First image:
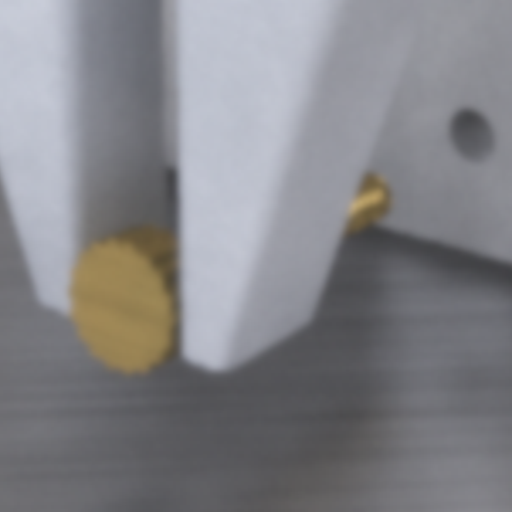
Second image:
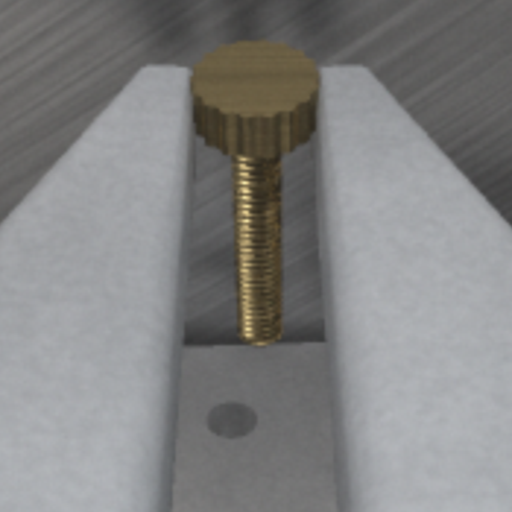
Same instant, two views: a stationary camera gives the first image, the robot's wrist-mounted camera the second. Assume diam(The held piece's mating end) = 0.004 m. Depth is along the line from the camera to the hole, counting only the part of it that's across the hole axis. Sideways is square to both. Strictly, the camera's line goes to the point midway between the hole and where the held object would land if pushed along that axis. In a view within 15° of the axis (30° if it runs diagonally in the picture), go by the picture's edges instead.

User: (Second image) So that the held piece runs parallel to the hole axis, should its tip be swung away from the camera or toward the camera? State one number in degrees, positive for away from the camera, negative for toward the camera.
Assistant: -6

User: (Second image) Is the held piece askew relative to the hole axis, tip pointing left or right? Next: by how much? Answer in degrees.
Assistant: 1 degree right

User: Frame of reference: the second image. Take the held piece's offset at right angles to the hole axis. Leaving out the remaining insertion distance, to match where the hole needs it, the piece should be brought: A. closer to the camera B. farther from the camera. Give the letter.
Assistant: A

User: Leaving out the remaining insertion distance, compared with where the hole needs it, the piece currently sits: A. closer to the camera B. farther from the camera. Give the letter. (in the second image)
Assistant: B
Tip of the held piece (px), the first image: (373, 195)
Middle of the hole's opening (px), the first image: (472, 135)
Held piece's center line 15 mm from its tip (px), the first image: (250, 249)
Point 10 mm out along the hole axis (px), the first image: (395, 179)
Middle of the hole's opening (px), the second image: (231, 420)
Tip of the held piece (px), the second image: (260, 331)
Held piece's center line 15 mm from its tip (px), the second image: (257, 212)
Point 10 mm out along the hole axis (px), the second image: (230, 345)
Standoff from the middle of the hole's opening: 0.0095 m
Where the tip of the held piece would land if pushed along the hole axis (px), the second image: (259, 402)
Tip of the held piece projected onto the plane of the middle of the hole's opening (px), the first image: (446, 154)
